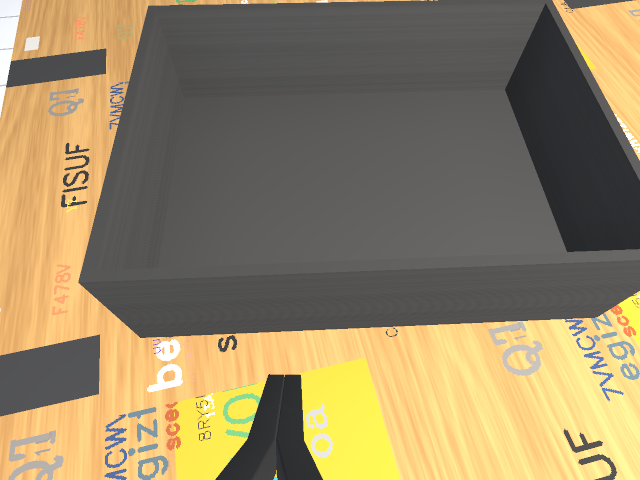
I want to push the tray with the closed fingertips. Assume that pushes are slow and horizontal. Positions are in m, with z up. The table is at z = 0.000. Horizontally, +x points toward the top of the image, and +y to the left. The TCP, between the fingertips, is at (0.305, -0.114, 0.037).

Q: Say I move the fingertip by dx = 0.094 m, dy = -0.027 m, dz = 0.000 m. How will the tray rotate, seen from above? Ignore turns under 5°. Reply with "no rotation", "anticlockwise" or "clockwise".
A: no rotation

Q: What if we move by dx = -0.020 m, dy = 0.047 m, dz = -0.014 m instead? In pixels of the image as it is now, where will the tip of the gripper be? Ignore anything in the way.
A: (137, 464)

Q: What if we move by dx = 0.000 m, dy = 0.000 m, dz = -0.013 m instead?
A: (287, 398)

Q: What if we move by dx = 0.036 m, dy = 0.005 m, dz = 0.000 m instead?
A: (274, 285)
